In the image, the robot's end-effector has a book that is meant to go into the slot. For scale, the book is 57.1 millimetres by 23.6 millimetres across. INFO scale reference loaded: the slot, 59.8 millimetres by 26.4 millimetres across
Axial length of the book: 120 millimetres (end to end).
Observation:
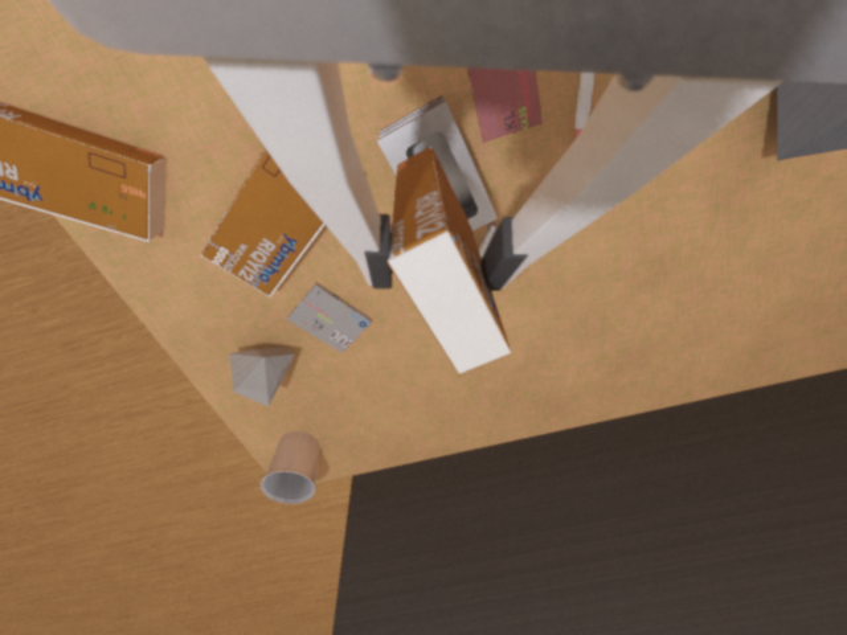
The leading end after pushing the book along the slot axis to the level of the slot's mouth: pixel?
x=433, y=185

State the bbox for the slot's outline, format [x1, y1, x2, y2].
[402, 128, 480, 230]

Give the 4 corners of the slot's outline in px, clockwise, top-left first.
x=402, y=150, x=441, y=128, x=480, y=213, x=445, y=230

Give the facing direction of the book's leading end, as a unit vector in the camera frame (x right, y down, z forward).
[-0.03, -0.56, 0.83]

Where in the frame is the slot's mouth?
x=443, y=183

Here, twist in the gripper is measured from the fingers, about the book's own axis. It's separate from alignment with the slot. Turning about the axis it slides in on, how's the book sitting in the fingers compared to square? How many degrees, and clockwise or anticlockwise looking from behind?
30 degrees anticlockwise

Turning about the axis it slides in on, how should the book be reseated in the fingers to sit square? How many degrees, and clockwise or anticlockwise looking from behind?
30 degrees clockwise

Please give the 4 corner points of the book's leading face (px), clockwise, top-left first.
x=396, y=165, x=430, y=146, x=471, y=230, x=440, y=246

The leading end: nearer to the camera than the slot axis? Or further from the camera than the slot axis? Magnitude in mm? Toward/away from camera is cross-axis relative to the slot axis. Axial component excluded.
0 mm

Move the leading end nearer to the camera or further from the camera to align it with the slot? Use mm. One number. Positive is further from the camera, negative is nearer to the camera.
0

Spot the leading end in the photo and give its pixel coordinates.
x=435, y=199
